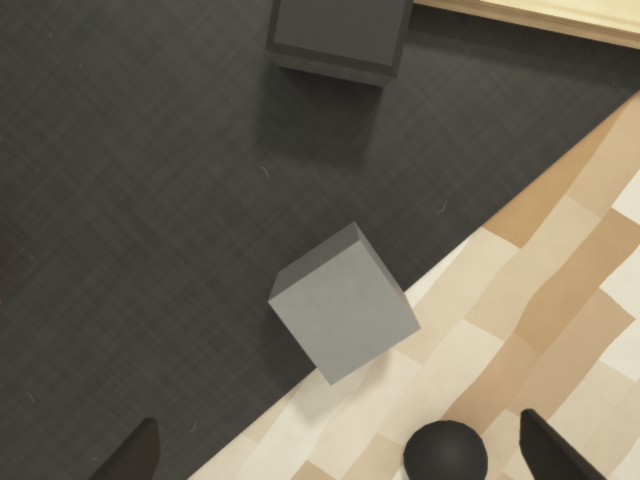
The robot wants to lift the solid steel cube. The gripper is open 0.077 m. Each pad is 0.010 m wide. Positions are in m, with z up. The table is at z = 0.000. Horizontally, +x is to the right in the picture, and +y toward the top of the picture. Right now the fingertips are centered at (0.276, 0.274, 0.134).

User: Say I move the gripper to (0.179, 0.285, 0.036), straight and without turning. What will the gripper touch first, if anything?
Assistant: Nothing

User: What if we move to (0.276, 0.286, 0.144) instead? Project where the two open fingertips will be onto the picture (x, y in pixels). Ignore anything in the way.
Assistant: (139, 408) and (542, 398)

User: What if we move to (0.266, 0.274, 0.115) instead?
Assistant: (143, 392) and (450, 384)

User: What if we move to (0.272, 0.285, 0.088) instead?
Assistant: (192, 312) and (452, 305)

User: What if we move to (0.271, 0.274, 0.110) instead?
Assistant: (166, 384) and (463, 376)
